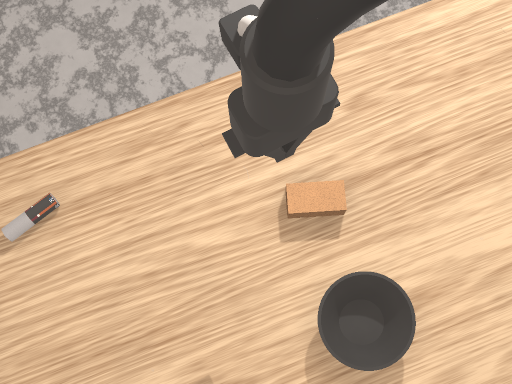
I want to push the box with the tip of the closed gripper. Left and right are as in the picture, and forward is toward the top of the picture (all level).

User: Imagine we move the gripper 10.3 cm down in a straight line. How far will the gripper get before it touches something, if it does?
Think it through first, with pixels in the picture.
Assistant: Path of the gripper's tip: (279, 147) to (276, 178)
Height above the table: 17.6 cm to 7.3 cm
Nothing is in the way.
Answer: All the way
